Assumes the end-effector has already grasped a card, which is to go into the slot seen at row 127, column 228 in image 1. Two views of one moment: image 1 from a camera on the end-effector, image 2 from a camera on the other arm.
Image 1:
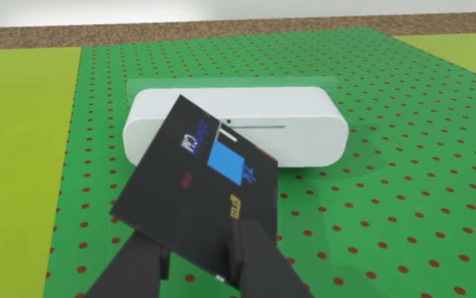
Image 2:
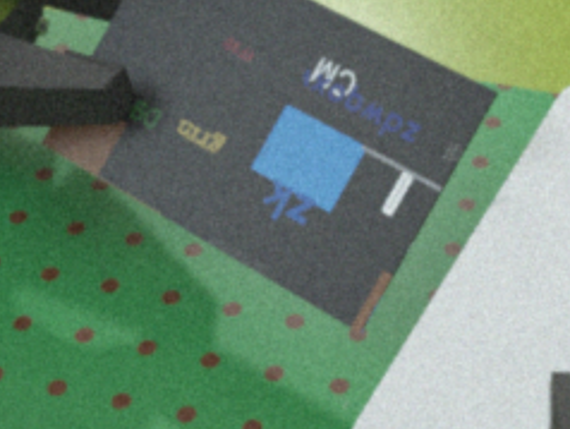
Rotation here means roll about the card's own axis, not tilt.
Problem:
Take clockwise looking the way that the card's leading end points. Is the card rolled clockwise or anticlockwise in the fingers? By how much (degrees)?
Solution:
clockwise, 30 deg
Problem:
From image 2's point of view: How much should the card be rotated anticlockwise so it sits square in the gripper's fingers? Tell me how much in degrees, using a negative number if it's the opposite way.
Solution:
-30
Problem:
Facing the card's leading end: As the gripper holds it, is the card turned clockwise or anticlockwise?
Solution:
anticlockwise
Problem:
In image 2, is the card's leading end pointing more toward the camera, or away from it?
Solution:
toward
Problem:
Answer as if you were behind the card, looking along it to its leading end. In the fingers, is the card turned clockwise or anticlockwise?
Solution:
clockwise
